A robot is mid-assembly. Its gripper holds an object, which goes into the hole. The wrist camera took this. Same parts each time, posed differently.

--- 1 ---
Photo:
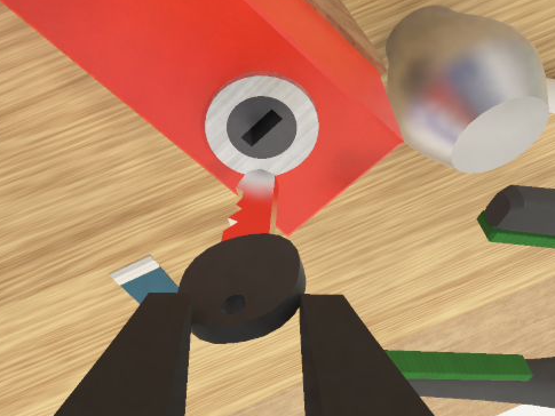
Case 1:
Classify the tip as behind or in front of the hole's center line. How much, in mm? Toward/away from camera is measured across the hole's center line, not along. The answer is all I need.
Behind, 4.4 mm
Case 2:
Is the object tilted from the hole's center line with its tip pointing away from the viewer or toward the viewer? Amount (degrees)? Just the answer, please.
Toward, 4°
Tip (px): (256, 175)
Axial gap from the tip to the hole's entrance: 11.9 mm

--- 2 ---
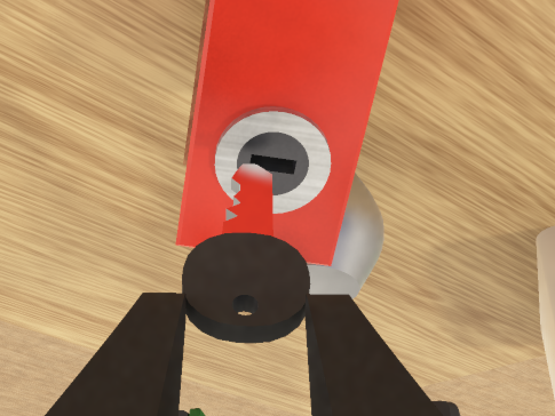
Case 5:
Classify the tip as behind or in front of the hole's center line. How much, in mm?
In front, 2.1 mm
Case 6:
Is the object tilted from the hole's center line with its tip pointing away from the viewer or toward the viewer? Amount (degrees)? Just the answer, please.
Toward, 7°
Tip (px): (249, 169)
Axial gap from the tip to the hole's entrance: 5.8 mm

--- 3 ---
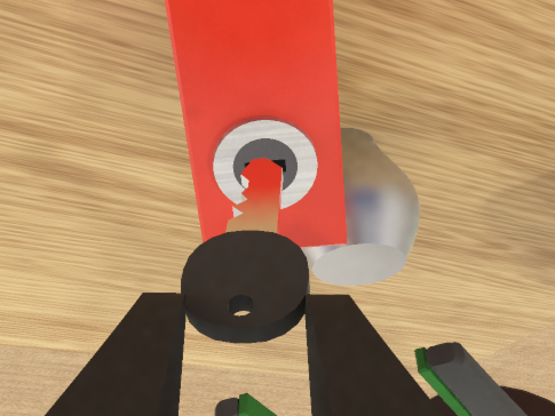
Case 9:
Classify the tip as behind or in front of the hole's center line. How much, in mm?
In front, 11.8 mm
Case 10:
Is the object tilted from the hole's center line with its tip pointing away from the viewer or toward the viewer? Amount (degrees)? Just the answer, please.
Toward, 10°
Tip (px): (261, 164)
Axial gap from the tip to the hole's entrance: 20.2 mm

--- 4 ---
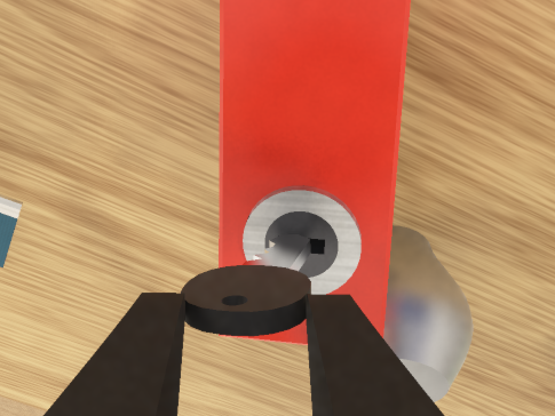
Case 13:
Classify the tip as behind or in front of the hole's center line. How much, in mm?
In front, 0.9 mm
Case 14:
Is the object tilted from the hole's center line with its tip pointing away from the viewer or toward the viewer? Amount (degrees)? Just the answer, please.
Away, 8°
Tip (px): (292, 240)
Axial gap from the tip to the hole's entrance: 0.6 mm

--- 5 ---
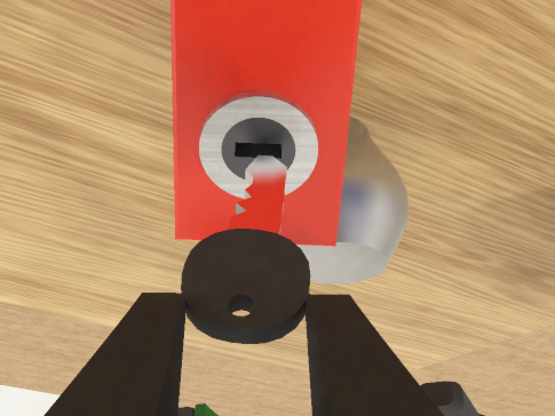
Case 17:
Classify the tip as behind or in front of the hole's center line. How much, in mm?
0.0 mm
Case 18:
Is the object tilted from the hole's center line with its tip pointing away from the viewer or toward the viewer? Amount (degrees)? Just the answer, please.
Toward, 9°
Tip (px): (265, 160)
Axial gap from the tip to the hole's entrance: 3.9 mm

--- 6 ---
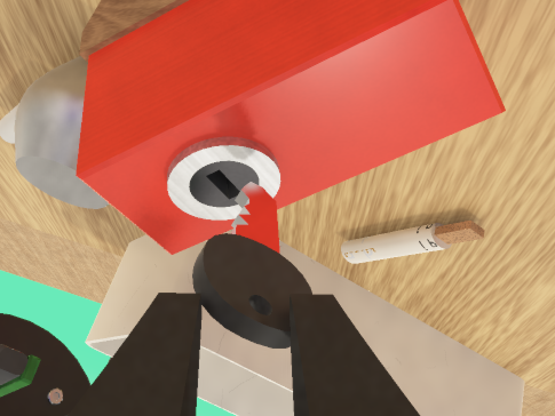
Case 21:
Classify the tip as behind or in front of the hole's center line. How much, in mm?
In front, 4.5 mm
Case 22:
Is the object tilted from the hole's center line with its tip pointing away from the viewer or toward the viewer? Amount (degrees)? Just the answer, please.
Away, 20°
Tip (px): (253, 189)
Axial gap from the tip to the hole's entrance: 5.9 mm

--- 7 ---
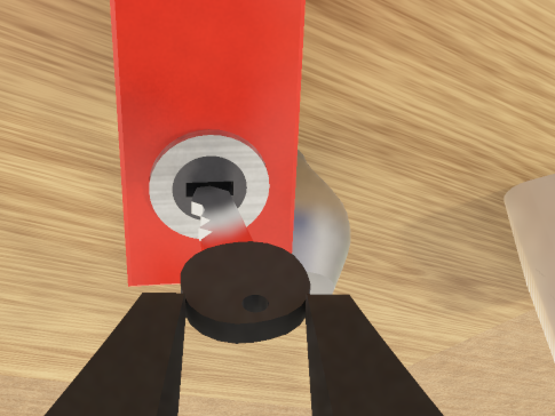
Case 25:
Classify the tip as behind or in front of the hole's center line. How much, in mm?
Behind, 0.4 mm
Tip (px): (203, 192)
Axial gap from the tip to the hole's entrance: 0.4 mm

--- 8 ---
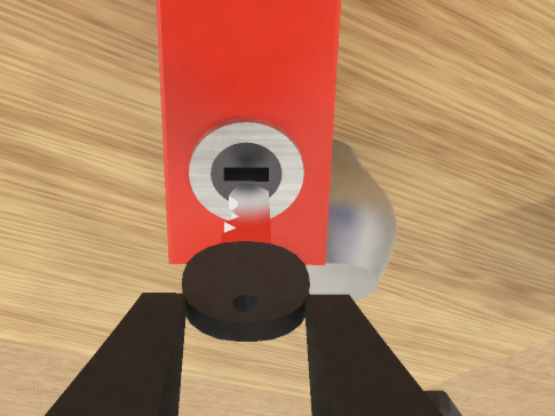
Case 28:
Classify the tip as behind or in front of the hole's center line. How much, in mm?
0.0 mm
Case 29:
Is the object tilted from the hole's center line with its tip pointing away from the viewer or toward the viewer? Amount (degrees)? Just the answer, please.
0°
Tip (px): (246, 189)
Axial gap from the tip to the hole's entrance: 6.1 mm
